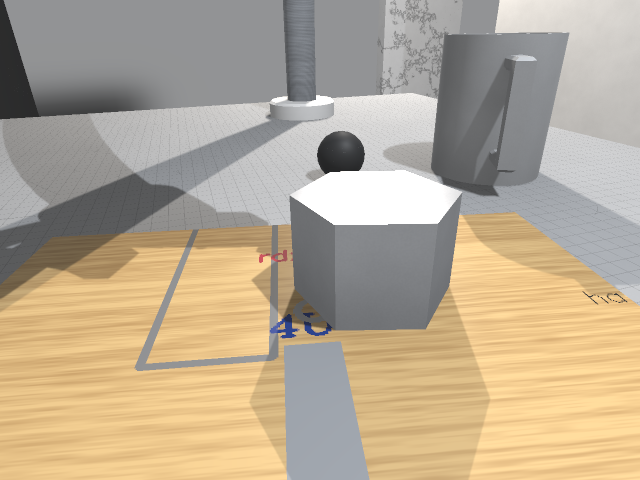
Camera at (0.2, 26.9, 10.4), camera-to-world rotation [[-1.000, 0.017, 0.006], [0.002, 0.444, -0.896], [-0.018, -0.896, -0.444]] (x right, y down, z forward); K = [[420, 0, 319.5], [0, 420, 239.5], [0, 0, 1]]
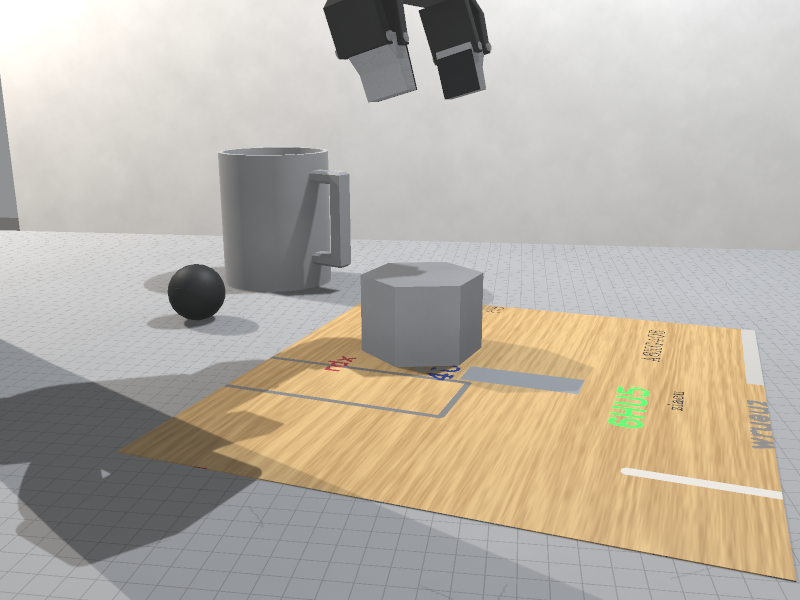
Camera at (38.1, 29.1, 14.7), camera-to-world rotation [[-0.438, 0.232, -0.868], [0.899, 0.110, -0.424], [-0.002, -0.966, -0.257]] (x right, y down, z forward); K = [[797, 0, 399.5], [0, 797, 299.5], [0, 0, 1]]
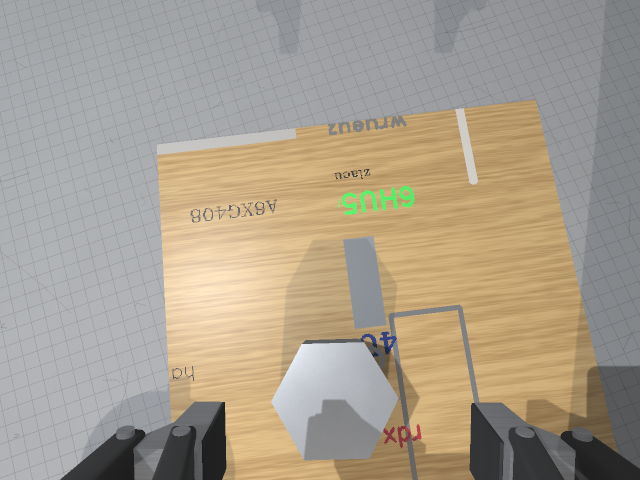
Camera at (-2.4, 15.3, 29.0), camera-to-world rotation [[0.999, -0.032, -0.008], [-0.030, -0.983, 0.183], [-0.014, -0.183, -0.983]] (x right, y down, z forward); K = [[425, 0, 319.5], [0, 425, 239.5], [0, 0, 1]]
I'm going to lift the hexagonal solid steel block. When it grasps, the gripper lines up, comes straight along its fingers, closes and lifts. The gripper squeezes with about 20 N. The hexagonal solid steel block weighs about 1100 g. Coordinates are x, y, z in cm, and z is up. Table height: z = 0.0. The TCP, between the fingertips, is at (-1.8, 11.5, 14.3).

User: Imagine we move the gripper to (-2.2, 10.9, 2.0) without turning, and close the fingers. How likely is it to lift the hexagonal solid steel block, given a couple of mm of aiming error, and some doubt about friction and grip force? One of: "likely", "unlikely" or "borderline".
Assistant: likely
